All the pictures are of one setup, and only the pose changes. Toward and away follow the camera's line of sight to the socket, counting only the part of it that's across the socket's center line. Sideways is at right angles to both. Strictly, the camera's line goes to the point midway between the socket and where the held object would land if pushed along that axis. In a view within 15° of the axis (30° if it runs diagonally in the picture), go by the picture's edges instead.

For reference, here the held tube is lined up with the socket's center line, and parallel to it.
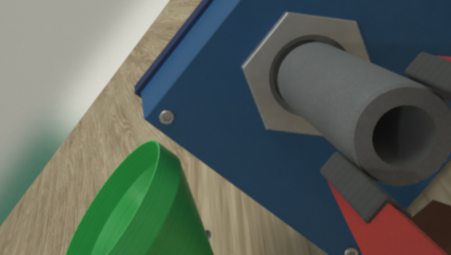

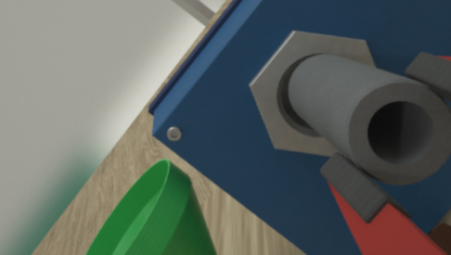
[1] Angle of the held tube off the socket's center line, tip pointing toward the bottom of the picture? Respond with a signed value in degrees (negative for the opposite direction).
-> 2
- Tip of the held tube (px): (325, 90)
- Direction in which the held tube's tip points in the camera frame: [0.07, -0.06, 1.00]

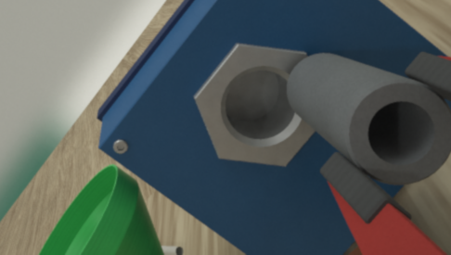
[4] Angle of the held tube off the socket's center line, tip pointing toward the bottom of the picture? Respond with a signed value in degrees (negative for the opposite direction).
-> 5
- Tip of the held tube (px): (323, 89)
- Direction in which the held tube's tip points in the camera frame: [0.06, -0.07, 1.00]

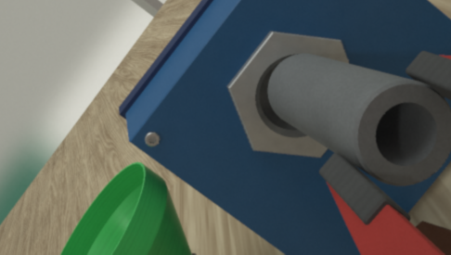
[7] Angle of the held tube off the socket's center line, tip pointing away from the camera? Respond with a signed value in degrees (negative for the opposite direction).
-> -1
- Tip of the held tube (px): (303, 89)
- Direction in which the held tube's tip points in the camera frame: [-0.09, -0.07, 0.99]

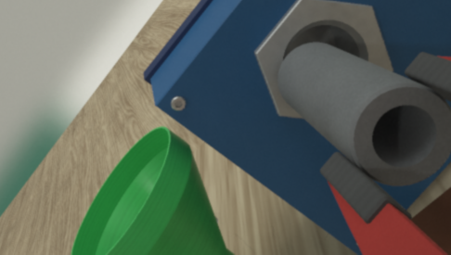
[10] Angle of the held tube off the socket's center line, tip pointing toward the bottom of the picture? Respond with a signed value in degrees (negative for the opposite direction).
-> 1
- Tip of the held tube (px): (314, 78)
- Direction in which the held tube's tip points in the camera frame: [-0.02, -0.15, 0.99]

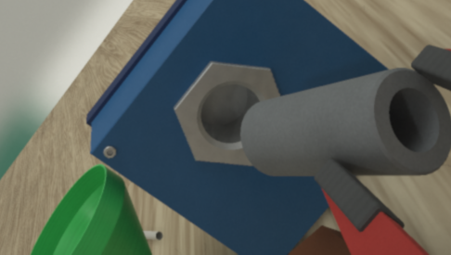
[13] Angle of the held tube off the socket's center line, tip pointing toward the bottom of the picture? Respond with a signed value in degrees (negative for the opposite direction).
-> 25
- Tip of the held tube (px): (273, 137)
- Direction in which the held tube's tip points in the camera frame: [-0.33, 0.26, 0.91]

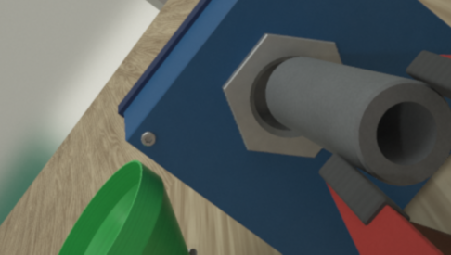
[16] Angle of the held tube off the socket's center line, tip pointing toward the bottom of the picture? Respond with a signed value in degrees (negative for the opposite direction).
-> 4
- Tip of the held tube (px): (301, 93)
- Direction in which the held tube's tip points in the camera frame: [-0.10, -0.05, 0.99]

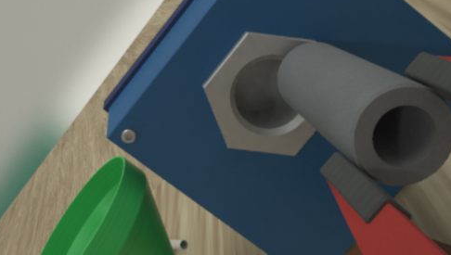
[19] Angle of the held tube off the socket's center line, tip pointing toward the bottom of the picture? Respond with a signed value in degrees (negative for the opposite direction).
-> 0
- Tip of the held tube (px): (313, 77)
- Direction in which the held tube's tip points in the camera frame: [-0.02, -0.15, 0.99]
